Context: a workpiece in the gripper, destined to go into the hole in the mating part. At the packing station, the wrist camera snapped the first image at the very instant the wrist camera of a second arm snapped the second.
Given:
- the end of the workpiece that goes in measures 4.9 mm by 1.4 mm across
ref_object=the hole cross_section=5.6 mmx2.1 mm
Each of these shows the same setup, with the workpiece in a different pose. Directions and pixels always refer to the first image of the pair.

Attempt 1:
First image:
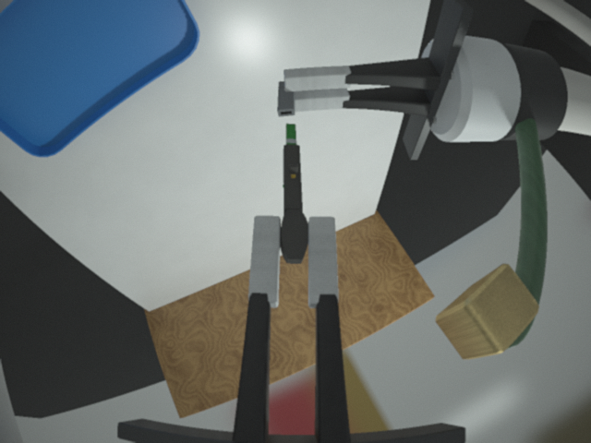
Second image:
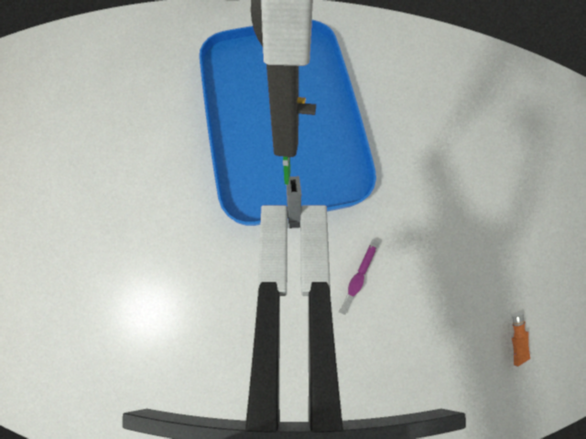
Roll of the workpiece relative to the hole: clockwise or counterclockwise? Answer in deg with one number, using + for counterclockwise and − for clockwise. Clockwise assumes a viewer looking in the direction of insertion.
-13
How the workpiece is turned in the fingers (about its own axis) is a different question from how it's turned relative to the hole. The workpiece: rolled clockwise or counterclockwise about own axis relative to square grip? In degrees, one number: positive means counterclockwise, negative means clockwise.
-5
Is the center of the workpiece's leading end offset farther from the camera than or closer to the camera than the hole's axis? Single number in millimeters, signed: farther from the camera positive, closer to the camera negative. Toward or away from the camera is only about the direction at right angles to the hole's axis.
+2
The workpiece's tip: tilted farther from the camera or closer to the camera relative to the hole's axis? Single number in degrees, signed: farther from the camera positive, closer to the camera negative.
0

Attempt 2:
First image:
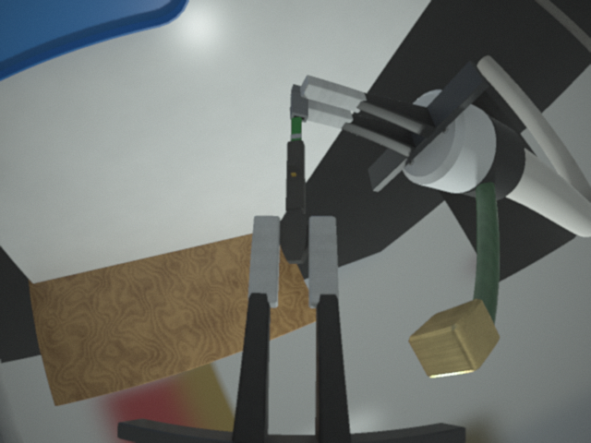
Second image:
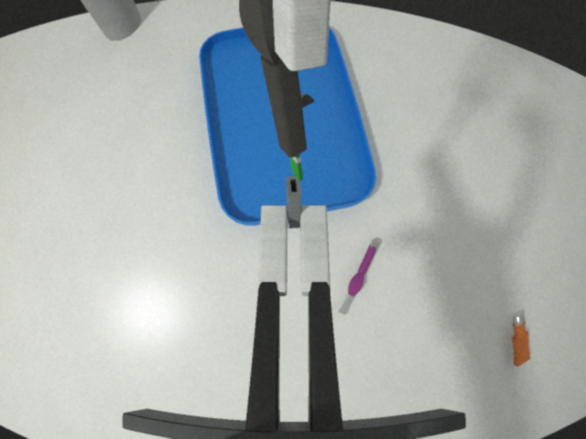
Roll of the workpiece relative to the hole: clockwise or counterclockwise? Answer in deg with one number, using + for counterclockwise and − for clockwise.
+29
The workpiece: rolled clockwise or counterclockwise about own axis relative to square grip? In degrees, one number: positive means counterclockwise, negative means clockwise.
+13
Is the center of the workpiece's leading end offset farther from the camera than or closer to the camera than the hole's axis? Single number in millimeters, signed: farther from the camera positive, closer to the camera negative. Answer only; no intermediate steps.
-2
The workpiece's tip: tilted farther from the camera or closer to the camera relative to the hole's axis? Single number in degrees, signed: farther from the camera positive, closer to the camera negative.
-6

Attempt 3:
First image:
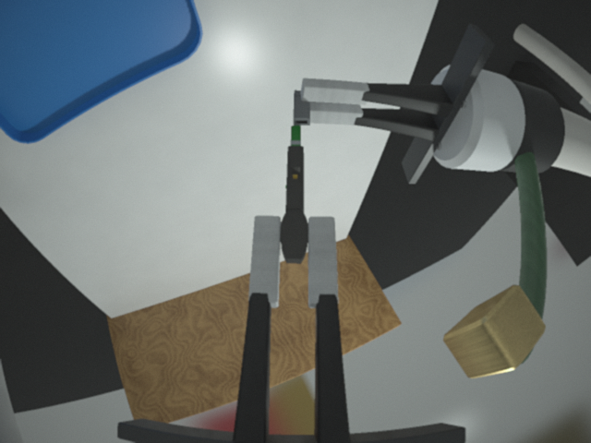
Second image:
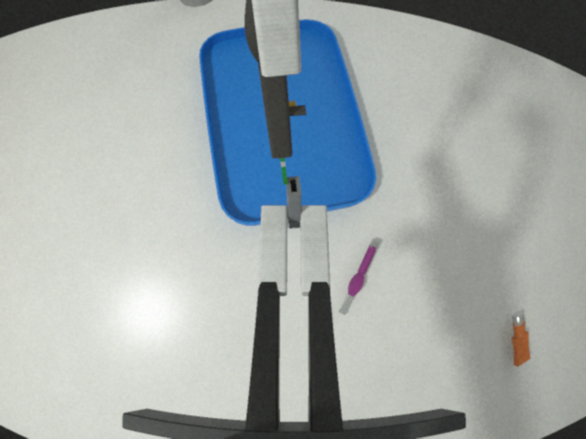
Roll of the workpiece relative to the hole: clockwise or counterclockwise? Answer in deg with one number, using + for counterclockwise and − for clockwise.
0
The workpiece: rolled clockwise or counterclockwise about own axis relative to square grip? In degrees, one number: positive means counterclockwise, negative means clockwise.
0
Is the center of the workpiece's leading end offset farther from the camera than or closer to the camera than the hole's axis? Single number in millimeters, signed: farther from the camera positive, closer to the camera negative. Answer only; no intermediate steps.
+3
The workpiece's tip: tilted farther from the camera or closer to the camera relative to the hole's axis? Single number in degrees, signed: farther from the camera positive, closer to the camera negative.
-2

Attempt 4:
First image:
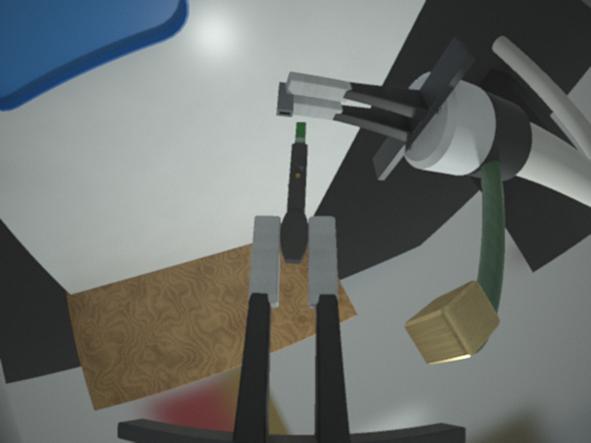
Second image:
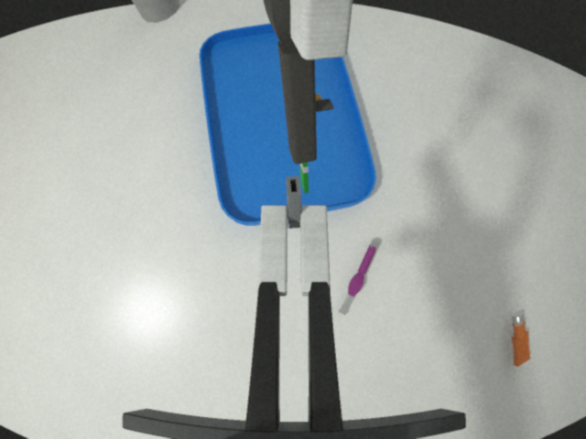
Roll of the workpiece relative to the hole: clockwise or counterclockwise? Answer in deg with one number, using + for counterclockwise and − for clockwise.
+8
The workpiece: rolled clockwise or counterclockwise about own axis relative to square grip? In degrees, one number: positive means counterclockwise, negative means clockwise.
0
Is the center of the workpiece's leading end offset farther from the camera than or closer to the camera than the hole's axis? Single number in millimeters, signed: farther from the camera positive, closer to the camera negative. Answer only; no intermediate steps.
-2
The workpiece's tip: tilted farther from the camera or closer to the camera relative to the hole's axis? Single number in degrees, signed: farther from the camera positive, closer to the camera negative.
-3

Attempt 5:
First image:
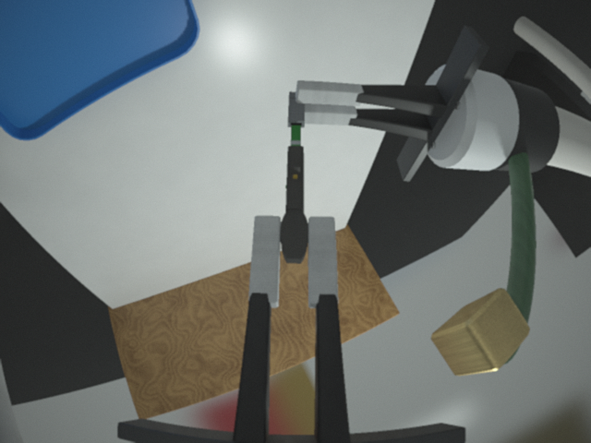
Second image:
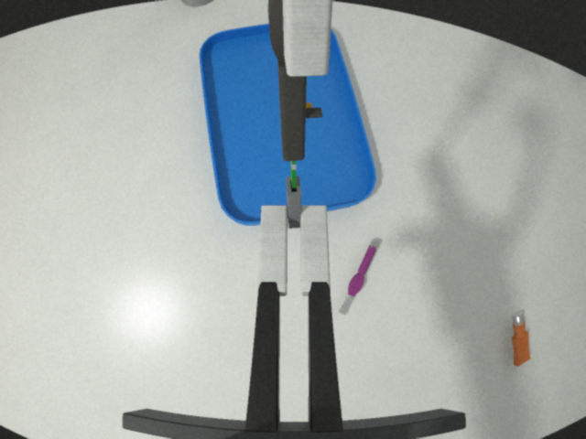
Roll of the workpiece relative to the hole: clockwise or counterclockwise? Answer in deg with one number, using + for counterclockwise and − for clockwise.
0
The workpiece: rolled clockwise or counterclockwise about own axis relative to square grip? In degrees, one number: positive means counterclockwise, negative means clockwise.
0
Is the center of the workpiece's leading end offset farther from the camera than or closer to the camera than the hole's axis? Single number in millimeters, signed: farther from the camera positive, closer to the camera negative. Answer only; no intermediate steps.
0
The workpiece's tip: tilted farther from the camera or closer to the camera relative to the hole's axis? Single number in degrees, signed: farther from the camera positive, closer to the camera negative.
0
